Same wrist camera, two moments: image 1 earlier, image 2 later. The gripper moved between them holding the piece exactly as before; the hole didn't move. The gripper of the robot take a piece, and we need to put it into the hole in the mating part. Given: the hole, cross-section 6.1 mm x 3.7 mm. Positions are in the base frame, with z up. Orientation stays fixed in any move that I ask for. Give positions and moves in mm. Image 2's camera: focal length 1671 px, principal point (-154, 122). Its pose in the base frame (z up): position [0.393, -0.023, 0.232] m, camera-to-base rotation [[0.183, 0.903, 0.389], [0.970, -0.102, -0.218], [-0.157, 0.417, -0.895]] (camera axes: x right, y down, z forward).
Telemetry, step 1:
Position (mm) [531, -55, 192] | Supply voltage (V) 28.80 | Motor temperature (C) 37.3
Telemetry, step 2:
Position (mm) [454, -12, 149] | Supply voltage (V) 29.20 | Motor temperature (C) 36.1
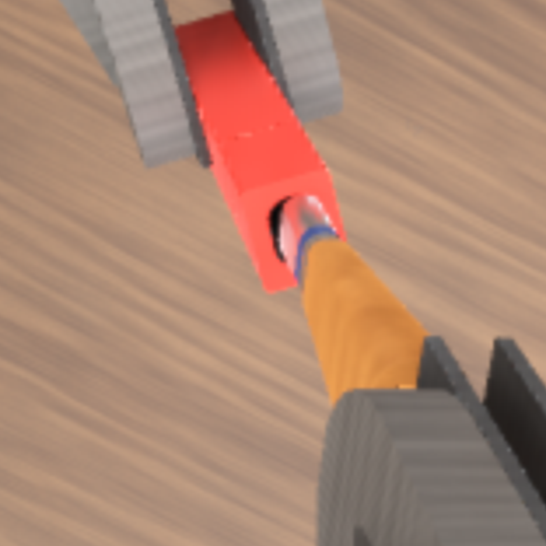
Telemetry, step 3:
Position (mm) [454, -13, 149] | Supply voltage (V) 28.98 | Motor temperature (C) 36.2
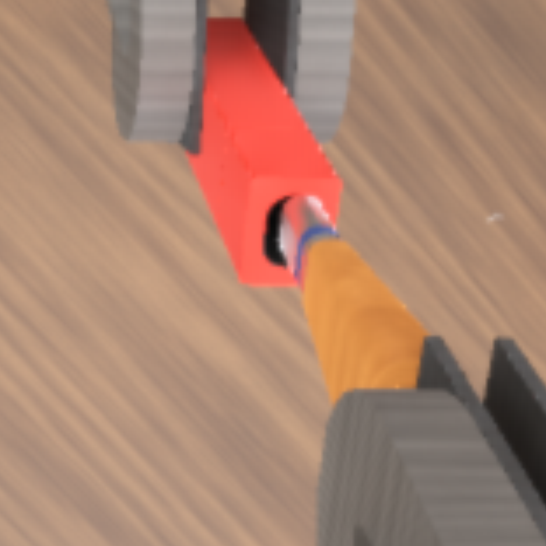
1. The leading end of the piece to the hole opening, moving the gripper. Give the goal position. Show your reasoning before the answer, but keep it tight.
Now at [454, -13, 149]
Move by [2, -1, -2]
x: 454 + 2 = 456
y: -13 - 1 = -14
z: 149 - 2 = 147
=> [456, -14, 147]
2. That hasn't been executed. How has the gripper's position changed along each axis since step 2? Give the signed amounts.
[0, -1, 0]
